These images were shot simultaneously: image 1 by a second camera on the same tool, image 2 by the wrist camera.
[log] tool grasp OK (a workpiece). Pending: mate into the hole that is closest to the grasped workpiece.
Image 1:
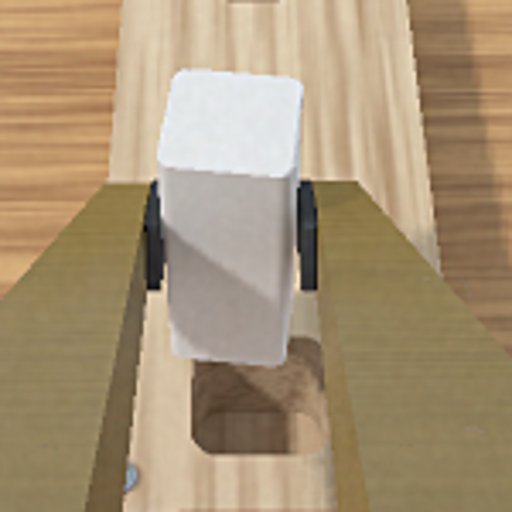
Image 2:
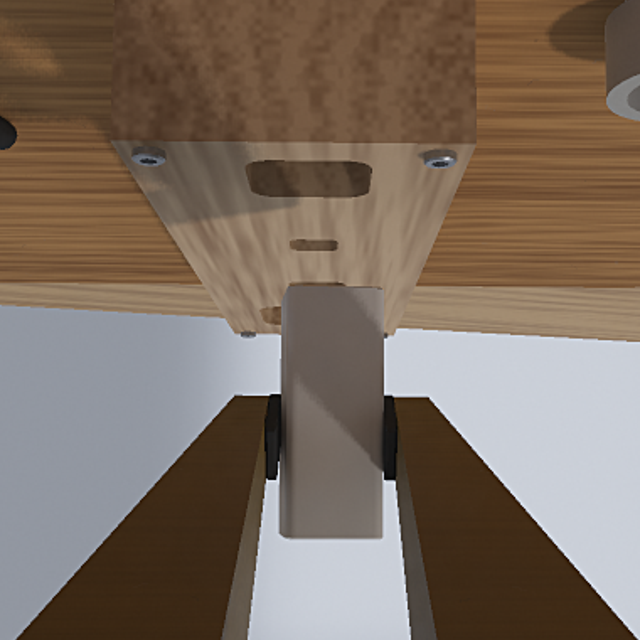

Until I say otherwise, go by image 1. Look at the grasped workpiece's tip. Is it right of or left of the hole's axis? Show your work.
Leading end at [233, 315], hole at [260, 393]
Gap along the axis ≈ 21.5 mm
Pushed straight in, it lands at [234, 387]
Its miss has a component of 25.8 px left
Scale that way ≈ 5.94 px/mm
Offset = 25.8 / 5.94 = 4.3 mm
=> left
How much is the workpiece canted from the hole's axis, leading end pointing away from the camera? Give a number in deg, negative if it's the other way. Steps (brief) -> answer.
If it were straight, the workpiece would be seen about 34° from end-on
It's seen about 34° from end-on
Its tail end leans 34 - 34 = 0°
=> 0
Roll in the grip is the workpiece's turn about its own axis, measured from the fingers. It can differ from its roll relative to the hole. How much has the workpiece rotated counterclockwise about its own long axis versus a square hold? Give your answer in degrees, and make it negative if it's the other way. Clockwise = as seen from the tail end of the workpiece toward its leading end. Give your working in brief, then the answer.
Across its leading end, its midline runs from [178, 309] to [290, 321]
Square in the fingers, that would run from [177, 315] to [290, 315]
So it's rolled about 7° clockwise
=> -7
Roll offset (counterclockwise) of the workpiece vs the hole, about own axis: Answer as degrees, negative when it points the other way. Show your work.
Across its leading end, its midline runs from [178, 309] to [290, 321]
Matched to the hole, that would run from [177, 315] to [290, 315]
So it's rolled about 7° clockwise
=> -7
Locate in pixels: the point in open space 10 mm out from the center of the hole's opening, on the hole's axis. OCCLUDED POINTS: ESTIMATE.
[261, 361]
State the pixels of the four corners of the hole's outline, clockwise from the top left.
[192, 335], [326, 335], [332, 455], [190, 456]
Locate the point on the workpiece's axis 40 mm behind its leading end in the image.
[232, 145]
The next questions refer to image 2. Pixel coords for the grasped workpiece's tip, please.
[331, 294]
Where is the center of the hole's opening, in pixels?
[309, 180]
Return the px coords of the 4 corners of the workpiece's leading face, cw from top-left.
[288, 283], [386, 286], [370, 303], [280, 301]
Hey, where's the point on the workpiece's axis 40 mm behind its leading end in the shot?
[329, 508]
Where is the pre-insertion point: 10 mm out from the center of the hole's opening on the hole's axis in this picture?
[308, 232]
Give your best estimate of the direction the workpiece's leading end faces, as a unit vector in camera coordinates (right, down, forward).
[0.01, -1.00, 0.09]
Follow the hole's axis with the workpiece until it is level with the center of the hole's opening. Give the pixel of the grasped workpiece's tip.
[332, 182]
